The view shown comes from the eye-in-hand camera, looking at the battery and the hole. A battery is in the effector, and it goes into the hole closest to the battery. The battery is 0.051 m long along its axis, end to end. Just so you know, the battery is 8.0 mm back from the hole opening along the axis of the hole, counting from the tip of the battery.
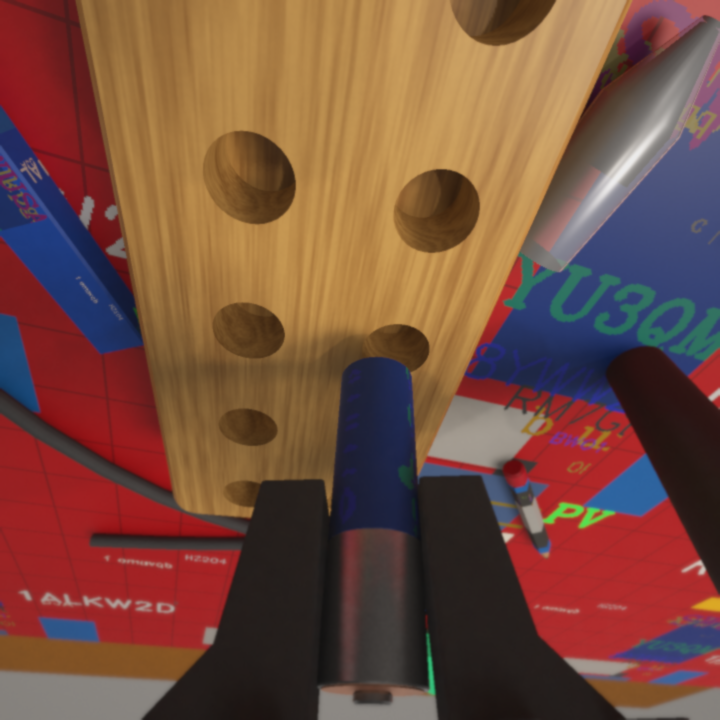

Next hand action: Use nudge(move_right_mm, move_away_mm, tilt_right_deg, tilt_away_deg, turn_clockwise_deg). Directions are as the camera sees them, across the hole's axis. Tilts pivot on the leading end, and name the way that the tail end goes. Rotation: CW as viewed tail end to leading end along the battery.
nudge(4.4, -0.2, 3, -7, 0)
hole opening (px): (395, 351)
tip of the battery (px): (376, 378)
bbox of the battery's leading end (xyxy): [341, 355, 411, 399]
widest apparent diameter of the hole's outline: 68 px
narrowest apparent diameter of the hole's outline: 51 px
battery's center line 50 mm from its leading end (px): (372, 691)
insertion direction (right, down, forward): [-0.02, -0.65, 0.76]
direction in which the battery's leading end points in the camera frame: [0.02, -0.73, 0.68]
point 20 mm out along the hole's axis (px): (402, 422)
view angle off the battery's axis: 51°
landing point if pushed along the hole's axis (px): (375, 353)
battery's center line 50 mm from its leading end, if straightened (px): (390, 682)
